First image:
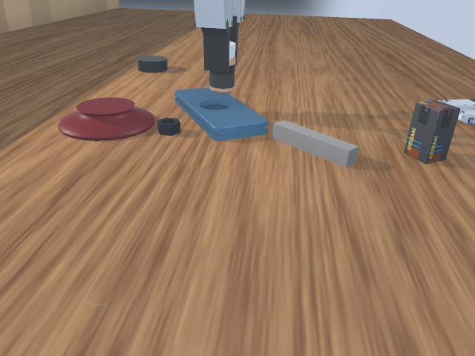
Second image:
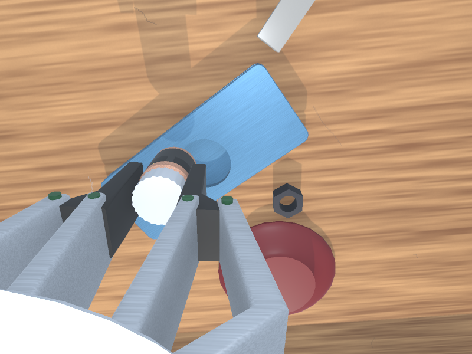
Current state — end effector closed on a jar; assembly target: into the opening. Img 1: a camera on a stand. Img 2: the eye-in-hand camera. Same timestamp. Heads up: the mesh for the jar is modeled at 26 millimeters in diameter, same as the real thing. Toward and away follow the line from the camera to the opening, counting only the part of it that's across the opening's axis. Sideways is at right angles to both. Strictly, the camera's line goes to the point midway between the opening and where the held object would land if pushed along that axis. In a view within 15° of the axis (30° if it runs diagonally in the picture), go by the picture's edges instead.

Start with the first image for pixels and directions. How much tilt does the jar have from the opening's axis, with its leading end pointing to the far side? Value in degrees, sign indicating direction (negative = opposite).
+3
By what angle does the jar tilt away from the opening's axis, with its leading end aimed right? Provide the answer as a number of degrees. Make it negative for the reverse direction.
-1
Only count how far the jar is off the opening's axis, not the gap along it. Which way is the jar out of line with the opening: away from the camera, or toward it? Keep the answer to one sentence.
It is out of line away from the camera.
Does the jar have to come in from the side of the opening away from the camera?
Yes
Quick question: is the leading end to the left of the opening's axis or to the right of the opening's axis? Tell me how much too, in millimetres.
6.7 mm right
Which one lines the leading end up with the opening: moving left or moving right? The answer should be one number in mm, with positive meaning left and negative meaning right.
+6.7
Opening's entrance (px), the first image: [215, 105]
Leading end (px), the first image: [221, 89]
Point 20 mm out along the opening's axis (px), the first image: [215, 85]
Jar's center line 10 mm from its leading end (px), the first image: [221, 80]
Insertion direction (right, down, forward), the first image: [-0.03, 0.89, 0.46]
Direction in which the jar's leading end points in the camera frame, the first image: [-0.05, 0.86, 0.50]
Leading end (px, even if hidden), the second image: [175, 166]
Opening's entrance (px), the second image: [205, 164]
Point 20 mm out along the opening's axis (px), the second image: [201, 176]
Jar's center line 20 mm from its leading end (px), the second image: [169, 179]
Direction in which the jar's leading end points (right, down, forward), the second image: [-0.03, -0.36, 0.93]
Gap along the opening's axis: 11.7 mm
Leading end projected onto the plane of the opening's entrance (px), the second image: [179, 160]
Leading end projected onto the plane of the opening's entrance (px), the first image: [221, 100]
